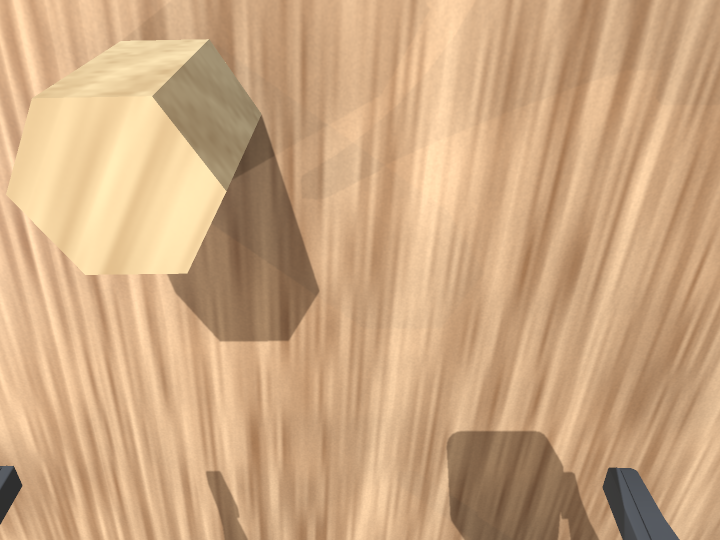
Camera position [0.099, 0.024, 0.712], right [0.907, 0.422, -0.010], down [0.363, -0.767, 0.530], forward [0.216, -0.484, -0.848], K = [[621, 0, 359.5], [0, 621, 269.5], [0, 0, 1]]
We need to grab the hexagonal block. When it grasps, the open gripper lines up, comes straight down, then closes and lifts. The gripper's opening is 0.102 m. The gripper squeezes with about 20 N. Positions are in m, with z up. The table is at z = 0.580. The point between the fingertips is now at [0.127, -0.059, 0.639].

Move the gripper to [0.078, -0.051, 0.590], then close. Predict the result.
A finger catches its edge, and pushes it aside.

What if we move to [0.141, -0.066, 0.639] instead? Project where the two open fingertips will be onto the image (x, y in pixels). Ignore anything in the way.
[89, 518] and [643, 520]

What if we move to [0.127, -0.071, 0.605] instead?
[80, 388] and [524, 388]

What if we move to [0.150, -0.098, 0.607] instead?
[143, 490] and [541, 491]

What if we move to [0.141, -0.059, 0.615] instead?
[140, 400] and [620, 401]
